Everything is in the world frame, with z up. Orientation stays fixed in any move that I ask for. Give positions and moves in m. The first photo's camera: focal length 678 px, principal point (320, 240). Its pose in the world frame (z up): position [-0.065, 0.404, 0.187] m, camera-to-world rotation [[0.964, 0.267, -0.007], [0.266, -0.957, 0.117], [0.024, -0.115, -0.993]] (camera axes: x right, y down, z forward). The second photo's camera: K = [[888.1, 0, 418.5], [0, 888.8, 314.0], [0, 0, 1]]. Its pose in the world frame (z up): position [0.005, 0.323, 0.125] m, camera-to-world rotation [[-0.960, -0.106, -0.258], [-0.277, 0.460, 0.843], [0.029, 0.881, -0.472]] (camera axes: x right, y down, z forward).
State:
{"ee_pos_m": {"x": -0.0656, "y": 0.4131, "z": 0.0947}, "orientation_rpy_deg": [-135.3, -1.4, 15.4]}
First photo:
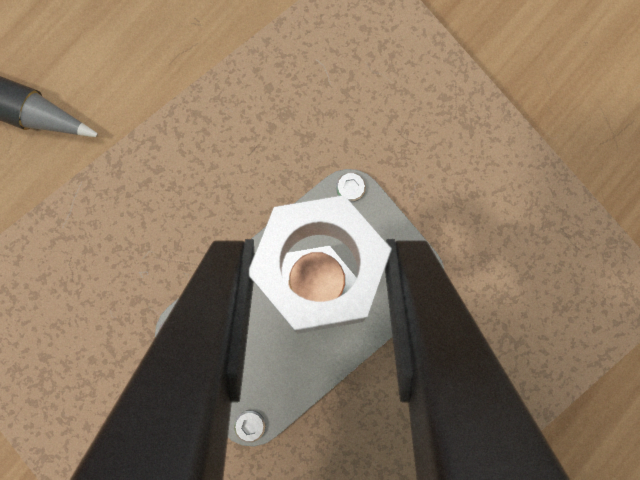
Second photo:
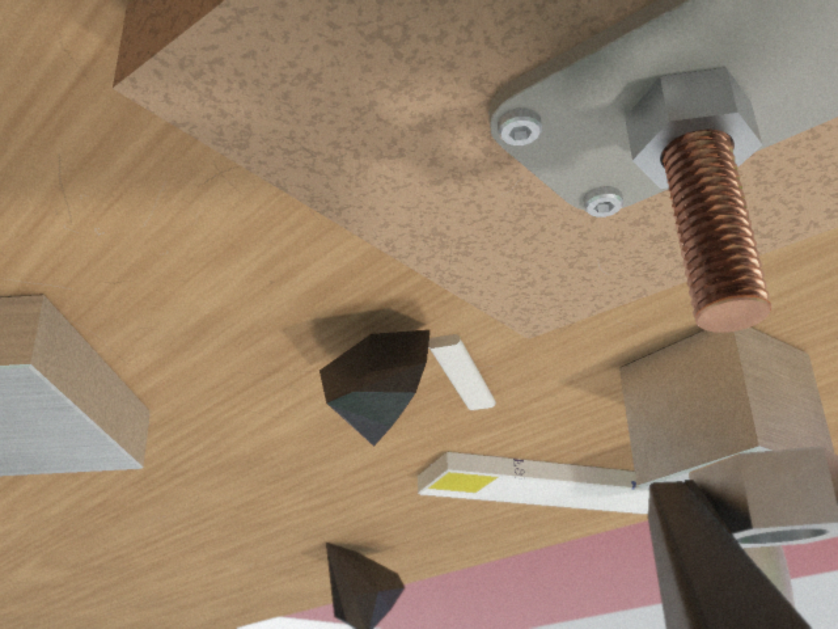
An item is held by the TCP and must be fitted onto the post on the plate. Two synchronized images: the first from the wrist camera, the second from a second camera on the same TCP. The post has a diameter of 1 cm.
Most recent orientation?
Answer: [-135.3, -1.4, 15.4]

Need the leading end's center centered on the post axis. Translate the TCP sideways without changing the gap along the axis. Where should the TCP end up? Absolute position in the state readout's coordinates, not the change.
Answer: {"x": -0.0656, "y": 0.4131, "z": 0.0947}

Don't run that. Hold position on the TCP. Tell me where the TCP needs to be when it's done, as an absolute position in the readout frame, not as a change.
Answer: {"x": -0.0656, "y": 0.4131, "z": 0.0947}
